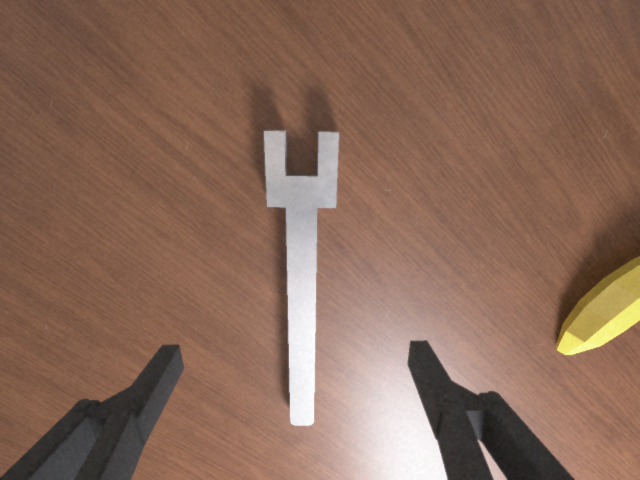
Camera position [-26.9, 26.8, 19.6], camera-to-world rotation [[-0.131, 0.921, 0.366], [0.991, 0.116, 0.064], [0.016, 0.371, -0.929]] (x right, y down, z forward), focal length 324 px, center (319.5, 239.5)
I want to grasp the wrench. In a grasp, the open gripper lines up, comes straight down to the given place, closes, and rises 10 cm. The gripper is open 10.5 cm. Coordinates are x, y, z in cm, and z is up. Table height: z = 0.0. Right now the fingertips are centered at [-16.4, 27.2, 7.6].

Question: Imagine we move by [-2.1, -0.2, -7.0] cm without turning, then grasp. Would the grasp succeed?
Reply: No

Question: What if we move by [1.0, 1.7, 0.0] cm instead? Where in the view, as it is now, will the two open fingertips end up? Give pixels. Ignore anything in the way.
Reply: [218, 377] and [437, 373]

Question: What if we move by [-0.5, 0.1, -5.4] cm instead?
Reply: [216, 287] and [388, 285]

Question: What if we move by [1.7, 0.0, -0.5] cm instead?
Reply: [186, 376] and [397, 373]

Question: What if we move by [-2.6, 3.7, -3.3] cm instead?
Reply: [275, 281] and [470, 278]
